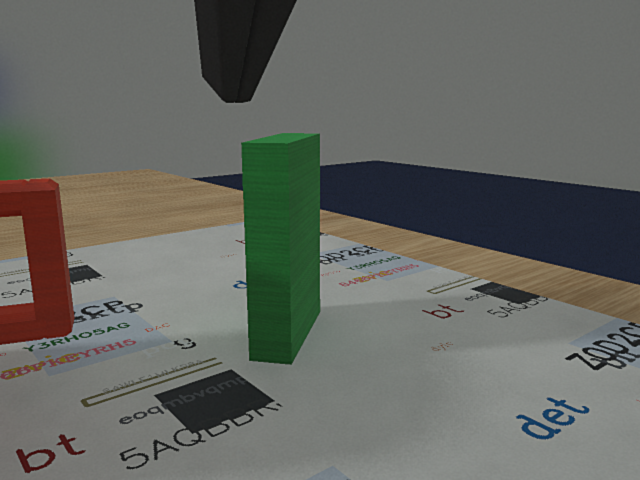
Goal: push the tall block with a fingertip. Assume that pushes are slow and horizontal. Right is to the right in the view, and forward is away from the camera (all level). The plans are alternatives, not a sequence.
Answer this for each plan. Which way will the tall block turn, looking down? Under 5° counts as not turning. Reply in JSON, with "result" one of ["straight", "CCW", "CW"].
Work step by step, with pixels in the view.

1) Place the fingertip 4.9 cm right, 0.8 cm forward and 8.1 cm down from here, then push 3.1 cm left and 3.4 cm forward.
Center of mass: (286, 240)
Path: (375, 326) to (292, 294)
Looking along the push, its line passes 1.7 cm right of the center of mass.
Pushing on the right turns it counterclockwise.
Answer: {"result": "CCW"}

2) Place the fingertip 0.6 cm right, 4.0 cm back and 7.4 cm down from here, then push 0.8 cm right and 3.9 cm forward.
Center of mass: (286, 240)
Path: (233, 371) to (273, 317)
The line of the push goes through the center of mass.
That leaves almost no lever to turn it.
Answer: {"result": "straight"}

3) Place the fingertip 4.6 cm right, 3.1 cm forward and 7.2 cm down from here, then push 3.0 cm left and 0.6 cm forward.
Center of mass: (286, 240)
Path: (363, 281) to (289, 277)
Looking along the push, its line passes 2.0 cm right of the center of mass.
Pushing on the right turns it counterclockwise.
Answer: {"result": "CCW"}
